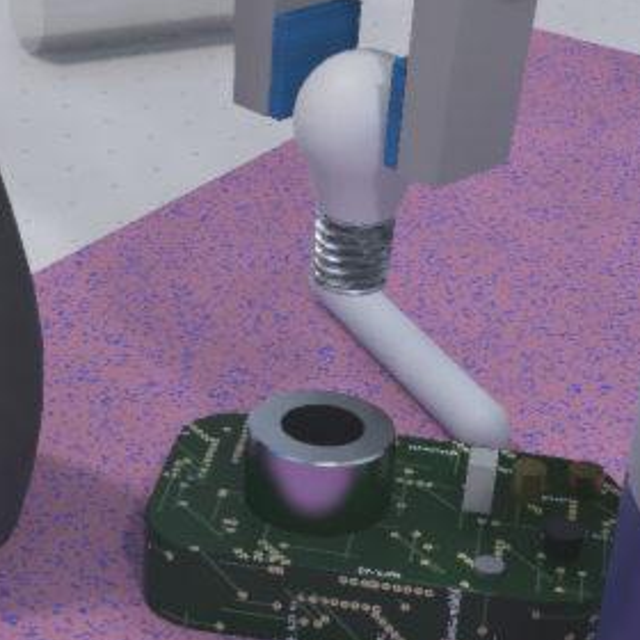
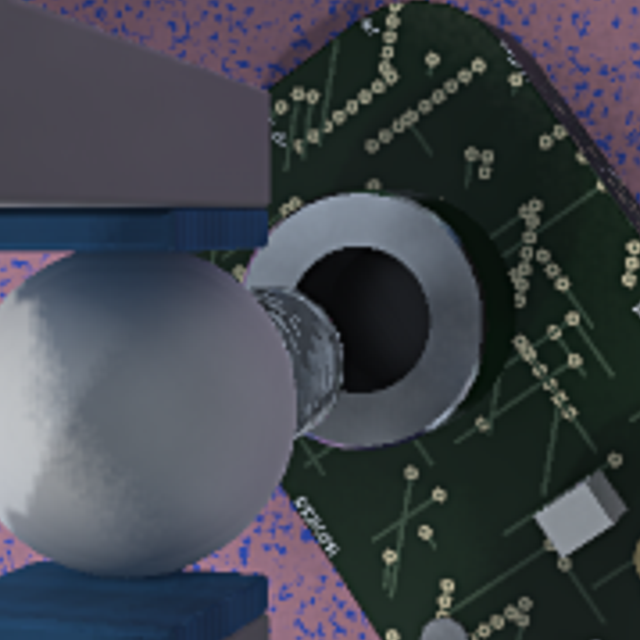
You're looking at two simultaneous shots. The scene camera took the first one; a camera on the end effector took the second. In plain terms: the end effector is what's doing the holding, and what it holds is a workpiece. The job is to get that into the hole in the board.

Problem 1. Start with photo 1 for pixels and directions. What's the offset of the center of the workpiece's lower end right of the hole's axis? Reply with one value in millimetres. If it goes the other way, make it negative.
2
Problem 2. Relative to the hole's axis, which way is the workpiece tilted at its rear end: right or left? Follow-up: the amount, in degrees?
1° right
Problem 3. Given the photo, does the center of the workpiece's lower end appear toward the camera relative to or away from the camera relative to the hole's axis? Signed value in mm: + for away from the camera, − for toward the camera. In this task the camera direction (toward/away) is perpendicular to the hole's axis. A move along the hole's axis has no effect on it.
0
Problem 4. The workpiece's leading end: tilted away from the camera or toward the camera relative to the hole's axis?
away
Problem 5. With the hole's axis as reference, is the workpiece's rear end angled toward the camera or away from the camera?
toward
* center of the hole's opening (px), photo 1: [322, 425]
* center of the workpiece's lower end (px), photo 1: [348, 278]
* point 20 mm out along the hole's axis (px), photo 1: [332, 309]
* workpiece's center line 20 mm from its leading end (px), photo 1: [361, 154]
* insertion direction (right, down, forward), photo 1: [-0.07, 0.87, 0.50]
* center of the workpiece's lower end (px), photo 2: [272, 363]
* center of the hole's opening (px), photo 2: [358, 319]
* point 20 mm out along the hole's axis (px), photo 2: [284, 334]
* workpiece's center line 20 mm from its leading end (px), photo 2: [164, 398]
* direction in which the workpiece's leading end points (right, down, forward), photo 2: [0.30, -0.03, 0.95]
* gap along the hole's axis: 26 mm
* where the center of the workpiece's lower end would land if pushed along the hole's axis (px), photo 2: [369, 340]
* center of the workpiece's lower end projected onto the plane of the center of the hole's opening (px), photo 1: [335, 427]
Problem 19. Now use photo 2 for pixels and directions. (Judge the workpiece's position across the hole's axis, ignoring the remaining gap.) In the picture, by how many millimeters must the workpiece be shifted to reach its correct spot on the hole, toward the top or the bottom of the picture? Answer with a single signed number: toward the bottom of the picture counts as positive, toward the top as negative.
-2 mm
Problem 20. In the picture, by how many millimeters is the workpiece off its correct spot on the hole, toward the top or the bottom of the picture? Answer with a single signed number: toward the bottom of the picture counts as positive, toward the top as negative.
+2 mm
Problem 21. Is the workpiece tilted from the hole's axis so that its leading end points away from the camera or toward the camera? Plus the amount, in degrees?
1° toward
